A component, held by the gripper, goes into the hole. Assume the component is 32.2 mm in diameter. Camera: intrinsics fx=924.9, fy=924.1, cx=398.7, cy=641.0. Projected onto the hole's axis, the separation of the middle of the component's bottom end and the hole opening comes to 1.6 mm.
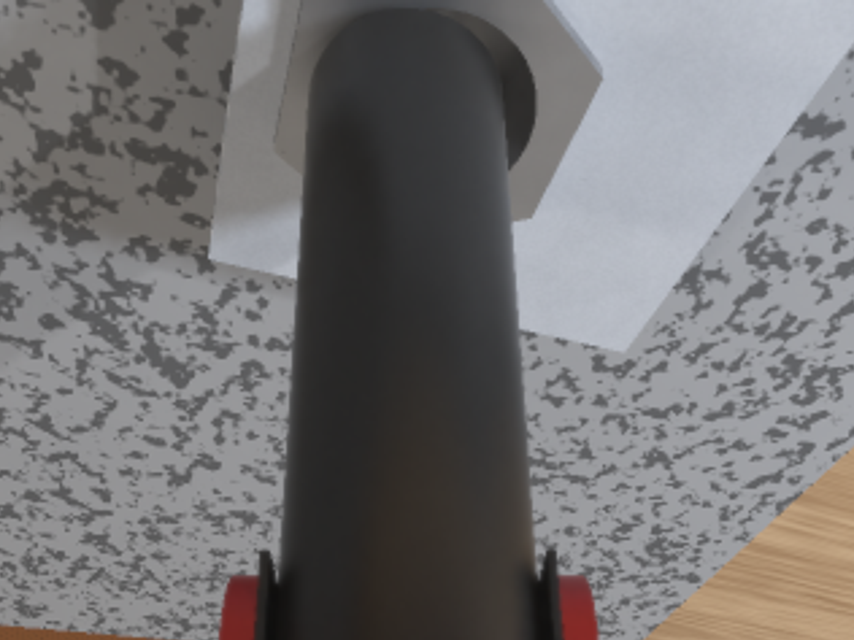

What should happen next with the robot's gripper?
Shift the component 0.0044 m right and 0.0026 m away from the camera. Then push it straight in.
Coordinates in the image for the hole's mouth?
(432, 116)
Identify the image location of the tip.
(405, 108)
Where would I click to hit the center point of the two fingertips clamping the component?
(407, 588)
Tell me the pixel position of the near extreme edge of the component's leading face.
(402, 8)
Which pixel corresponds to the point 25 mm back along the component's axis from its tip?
(406, 216)
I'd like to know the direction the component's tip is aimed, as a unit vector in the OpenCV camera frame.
[0.00, -0.91, 0.42]
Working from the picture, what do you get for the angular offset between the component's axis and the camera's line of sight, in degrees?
35
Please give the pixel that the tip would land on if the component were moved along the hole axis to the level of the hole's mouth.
(405, 102)
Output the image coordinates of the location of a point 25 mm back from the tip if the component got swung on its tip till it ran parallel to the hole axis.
(406, 216)
